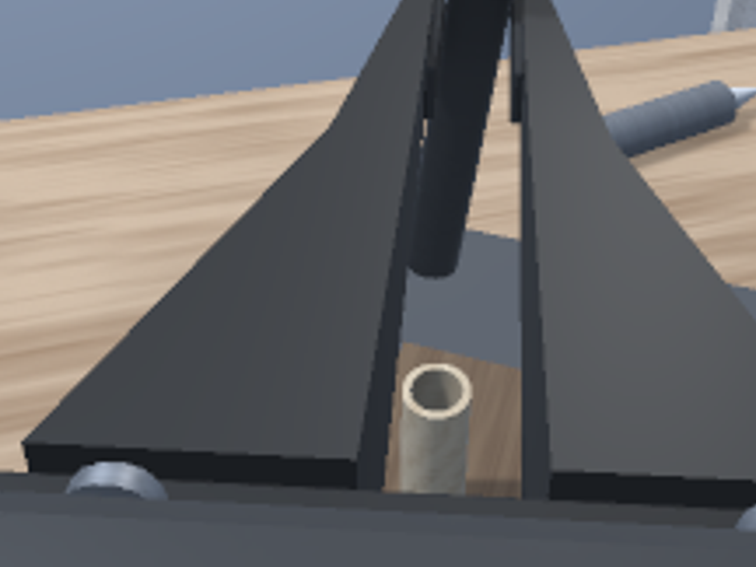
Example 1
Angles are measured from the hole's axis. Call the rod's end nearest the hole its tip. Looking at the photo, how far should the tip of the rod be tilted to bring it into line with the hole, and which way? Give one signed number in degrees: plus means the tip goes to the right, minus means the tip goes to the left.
6.8°
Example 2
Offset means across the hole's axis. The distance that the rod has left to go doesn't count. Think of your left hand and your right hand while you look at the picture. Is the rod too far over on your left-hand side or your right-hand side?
It's too far over on the left-hand side.
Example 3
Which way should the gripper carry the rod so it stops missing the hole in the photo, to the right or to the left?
It should carry it to the right.
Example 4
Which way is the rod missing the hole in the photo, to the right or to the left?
It's missing it to the left.
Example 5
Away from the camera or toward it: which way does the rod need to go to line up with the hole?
away
